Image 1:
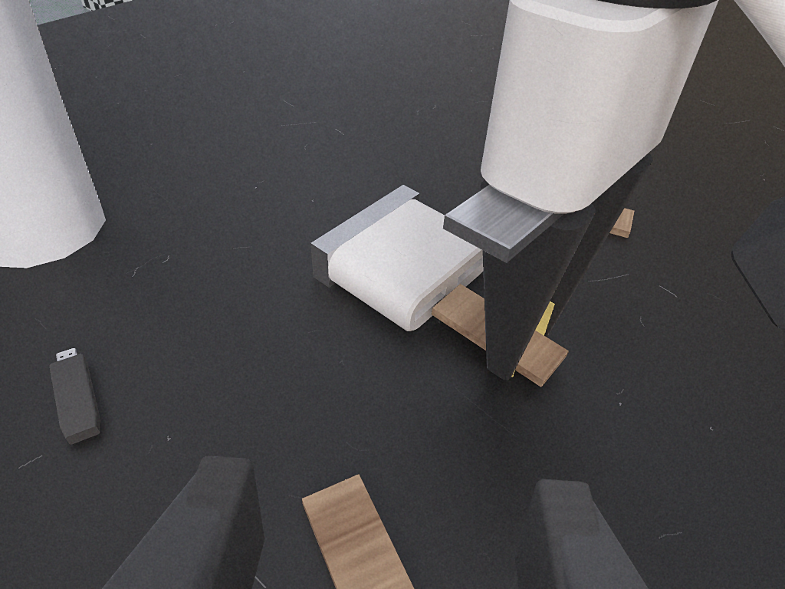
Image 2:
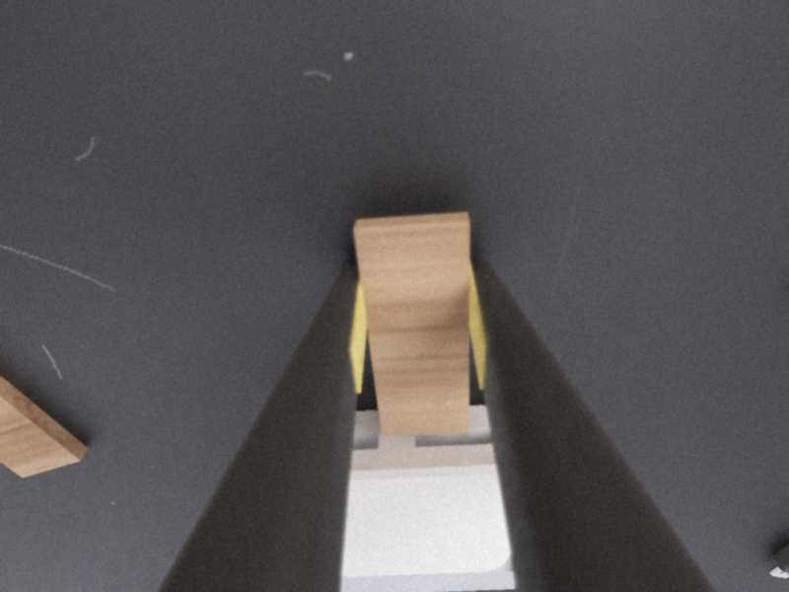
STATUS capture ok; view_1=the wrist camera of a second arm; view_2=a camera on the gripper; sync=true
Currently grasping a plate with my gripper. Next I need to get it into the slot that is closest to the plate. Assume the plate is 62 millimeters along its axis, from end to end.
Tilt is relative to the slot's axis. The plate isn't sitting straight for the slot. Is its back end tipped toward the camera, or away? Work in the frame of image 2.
Away
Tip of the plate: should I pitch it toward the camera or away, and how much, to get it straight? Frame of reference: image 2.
Away, 2°
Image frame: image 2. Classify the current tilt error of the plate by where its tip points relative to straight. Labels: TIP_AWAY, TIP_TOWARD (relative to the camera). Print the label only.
TIP_TOWARD
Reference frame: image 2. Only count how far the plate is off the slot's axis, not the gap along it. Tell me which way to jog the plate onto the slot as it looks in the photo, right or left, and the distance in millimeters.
Right, 9.4 millimeters
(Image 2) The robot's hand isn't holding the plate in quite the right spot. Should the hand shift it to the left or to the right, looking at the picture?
It should shift it to the right.
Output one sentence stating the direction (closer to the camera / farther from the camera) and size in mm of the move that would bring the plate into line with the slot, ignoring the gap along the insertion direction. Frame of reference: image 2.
Move it 0.8 mm closer to the camera.
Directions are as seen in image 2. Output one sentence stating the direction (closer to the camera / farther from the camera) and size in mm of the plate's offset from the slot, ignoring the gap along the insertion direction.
The plate is 0.8 mm farther from the camera.
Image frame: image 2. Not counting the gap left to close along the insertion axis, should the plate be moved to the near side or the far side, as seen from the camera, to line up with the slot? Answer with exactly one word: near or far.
near
